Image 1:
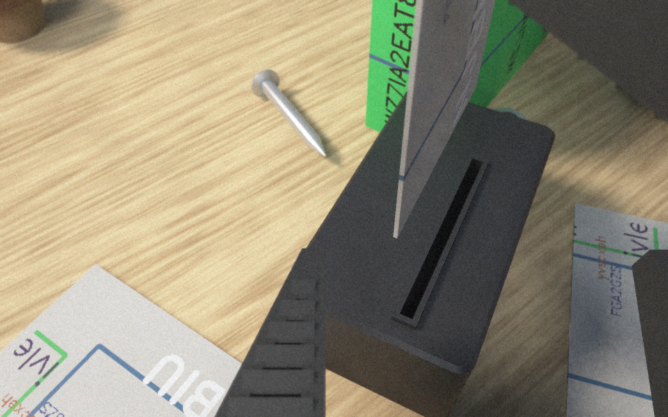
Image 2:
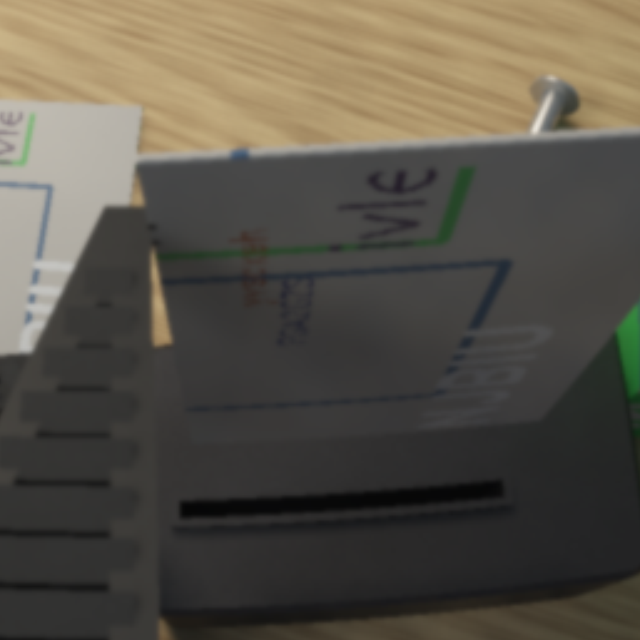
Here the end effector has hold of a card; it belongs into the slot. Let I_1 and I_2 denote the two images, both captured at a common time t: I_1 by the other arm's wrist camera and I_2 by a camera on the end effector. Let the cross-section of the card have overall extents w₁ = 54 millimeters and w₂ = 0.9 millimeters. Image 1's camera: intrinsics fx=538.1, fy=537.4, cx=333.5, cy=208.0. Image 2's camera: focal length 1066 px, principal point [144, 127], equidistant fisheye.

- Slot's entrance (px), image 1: [445, 229]
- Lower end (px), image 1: [439, 154]
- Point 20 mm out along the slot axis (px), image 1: [459, 180]
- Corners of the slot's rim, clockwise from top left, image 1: [472, 158], [483, 161], [412, 319], [399, 313]
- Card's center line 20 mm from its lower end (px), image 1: [451, 86]
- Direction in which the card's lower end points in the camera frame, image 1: [0.03, 0.63, 0.78]
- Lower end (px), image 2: [369, 432]
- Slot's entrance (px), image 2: [343, 501]
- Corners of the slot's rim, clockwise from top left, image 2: [179, 500], [502, 479], [504, 497], [179, 518]
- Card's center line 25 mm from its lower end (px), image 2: [388, 381]
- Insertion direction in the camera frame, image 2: [0.09, 0.50, 0.86]
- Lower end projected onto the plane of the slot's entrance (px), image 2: [355, 464]
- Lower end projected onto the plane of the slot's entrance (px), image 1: [426, 214]

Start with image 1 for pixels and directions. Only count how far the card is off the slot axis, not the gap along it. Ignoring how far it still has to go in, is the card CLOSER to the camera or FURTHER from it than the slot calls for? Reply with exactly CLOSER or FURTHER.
FURTHER

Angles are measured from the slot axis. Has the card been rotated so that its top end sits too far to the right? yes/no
no

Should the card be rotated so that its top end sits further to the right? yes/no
yes

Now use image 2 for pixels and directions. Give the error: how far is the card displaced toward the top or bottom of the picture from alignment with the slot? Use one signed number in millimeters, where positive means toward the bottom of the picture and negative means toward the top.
-6 mm

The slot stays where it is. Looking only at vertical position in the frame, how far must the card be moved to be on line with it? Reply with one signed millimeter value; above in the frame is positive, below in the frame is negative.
-6 mm

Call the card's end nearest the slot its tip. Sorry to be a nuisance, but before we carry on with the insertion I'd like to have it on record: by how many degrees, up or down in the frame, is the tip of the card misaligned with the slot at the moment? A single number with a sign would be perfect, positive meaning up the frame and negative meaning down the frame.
-1.6°
